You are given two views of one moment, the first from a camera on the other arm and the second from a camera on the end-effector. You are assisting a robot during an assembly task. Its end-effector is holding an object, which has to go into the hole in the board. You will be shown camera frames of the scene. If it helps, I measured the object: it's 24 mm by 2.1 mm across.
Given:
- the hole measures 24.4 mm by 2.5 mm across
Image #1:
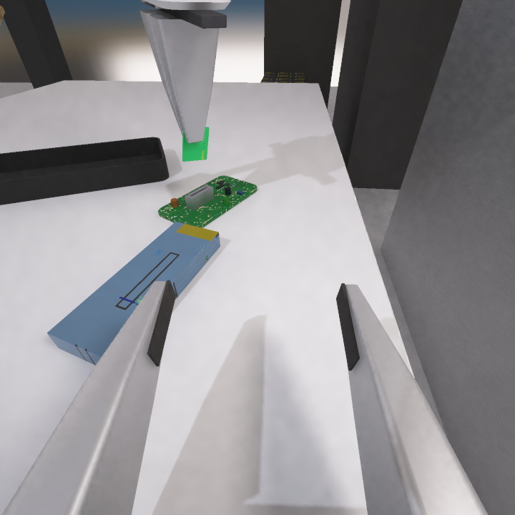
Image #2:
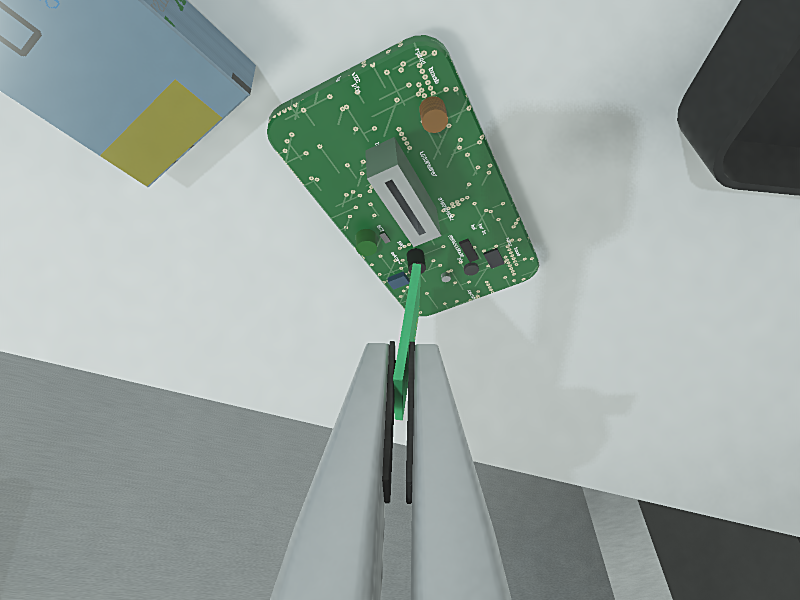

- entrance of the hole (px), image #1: (199, 191)
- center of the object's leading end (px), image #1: (194, 160)
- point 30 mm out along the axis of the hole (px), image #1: (195, 163)
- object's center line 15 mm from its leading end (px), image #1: (195, 145)
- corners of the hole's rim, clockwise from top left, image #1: (189, 195), (206, 186), (208, 187), (191, 196)
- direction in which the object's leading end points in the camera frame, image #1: [-0.20, 0.66, 0.73]
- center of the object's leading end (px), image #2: (416, 290)
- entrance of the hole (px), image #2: (406, 208)
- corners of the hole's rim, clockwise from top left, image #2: (384, 182), (391, 179), (426, 232), (419, 235)
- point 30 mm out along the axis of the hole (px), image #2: (415, 281)
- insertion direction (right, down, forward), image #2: [-0.08, -0.76, 0.64]
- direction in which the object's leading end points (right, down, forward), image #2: [0.14, -0.82, 0.55]
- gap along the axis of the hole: 33 mm
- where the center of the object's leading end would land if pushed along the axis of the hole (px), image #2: (406, 209)
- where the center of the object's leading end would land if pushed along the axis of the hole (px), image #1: (199, 191)
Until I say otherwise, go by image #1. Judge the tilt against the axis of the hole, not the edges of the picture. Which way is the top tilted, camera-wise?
Toward the camera.
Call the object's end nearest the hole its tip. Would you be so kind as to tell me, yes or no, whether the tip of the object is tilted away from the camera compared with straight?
Yes
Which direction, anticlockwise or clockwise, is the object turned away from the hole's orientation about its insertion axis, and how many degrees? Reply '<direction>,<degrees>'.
clockwise,26
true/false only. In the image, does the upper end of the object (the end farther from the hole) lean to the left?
false
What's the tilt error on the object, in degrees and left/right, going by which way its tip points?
10° left
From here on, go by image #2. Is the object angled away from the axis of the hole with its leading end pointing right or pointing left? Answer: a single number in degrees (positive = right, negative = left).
13
